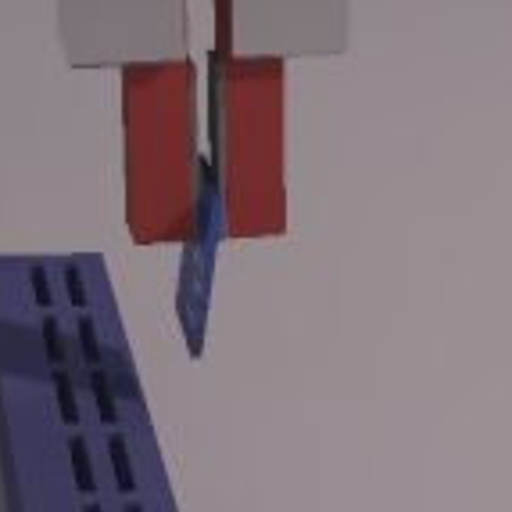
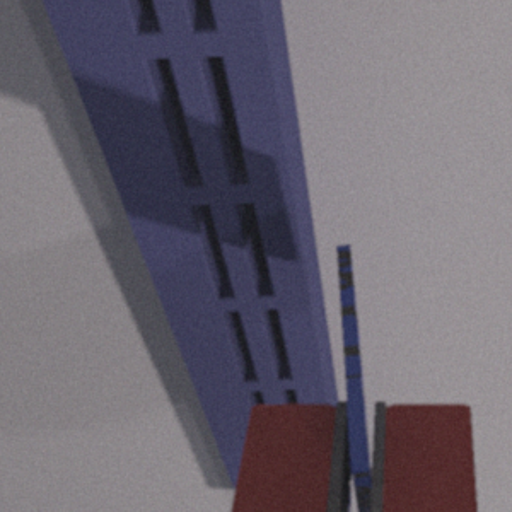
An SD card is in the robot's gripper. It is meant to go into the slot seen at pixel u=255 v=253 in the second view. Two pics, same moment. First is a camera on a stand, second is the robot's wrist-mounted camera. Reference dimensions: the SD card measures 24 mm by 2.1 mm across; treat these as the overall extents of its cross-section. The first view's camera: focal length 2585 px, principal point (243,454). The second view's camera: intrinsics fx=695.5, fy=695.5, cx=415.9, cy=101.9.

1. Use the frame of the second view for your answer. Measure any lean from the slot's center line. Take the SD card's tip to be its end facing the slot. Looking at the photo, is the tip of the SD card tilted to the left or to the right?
To the left.

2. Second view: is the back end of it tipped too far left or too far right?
right

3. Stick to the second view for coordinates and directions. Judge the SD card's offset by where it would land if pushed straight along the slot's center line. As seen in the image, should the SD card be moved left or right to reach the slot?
Left

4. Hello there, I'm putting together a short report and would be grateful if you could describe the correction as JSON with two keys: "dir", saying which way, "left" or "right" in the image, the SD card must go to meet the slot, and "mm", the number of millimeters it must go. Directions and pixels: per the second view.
{"dir": "left", "mm": 16}

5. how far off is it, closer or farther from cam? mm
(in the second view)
closer, 6 mm

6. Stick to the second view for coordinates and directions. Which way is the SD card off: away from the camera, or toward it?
toward

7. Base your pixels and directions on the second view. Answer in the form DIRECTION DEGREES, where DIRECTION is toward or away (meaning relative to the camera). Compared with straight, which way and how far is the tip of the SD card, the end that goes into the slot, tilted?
toward 2

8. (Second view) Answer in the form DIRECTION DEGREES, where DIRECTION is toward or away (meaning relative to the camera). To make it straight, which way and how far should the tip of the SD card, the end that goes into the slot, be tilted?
away 2

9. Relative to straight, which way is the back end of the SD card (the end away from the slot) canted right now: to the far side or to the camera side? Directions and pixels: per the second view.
Far side
